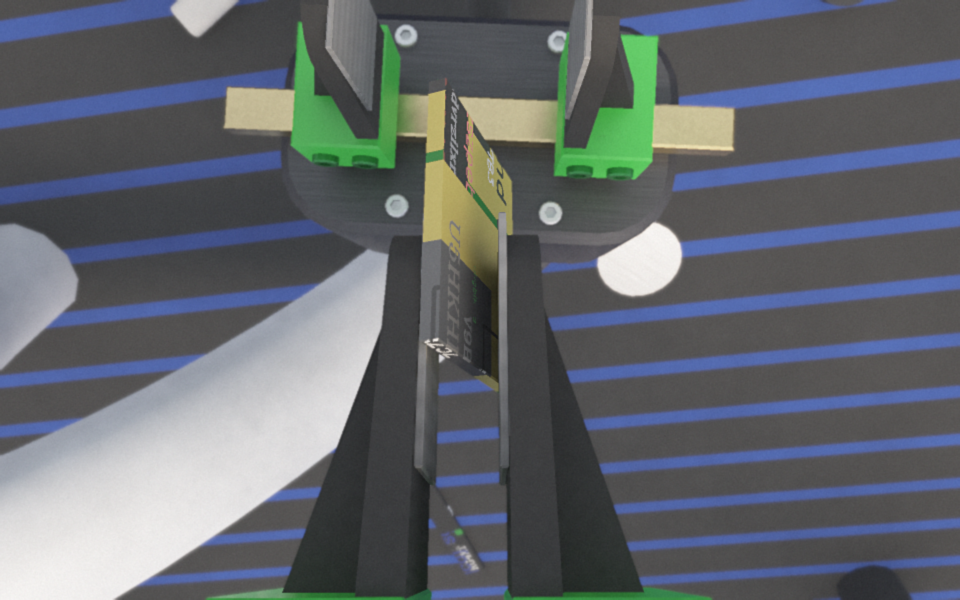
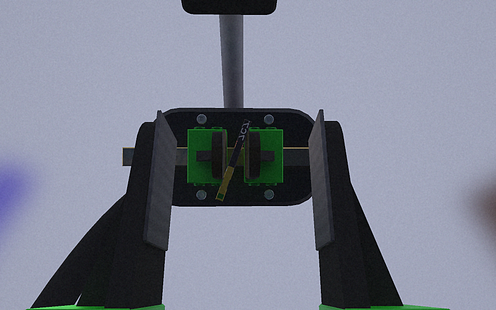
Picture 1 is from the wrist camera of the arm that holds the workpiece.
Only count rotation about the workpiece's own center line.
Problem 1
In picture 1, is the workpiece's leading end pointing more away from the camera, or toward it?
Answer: Away
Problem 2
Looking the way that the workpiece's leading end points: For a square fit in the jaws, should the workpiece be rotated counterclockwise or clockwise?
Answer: Clockwise
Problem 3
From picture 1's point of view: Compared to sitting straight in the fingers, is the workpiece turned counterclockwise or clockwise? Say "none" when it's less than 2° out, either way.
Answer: Counterclockwise
